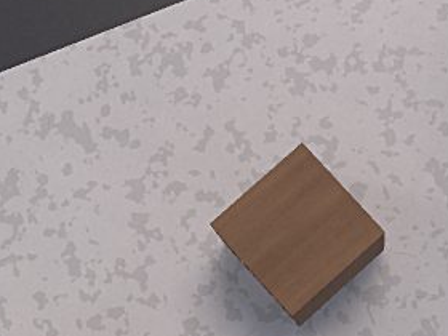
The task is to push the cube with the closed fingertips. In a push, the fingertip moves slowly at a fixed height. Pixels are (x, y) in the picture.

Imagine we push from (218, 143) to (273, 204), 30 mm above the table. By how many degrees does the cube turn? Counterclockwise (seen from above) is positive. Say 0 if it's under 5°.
0
